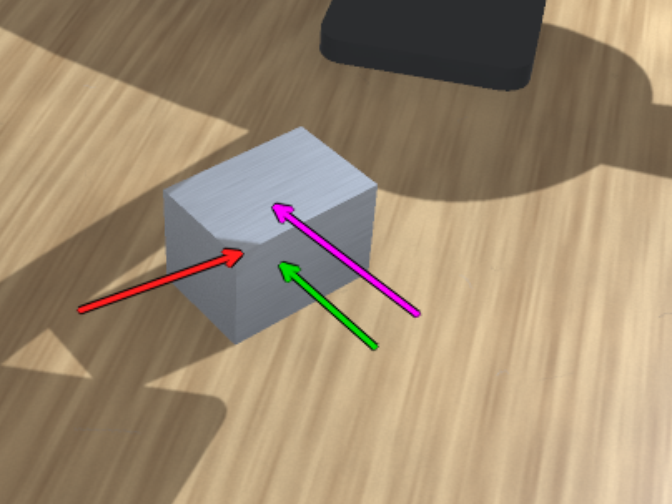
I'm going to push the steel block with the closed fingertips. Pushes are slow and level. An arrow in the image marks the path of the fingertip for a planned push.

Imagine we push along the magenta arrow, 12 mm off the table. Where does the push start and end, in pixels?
From (417, 314) to (275, 206)

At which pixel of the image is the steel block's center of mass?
(269, 232)

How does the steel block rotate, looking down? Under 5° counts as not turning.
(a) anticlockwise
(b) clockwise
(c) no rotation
a
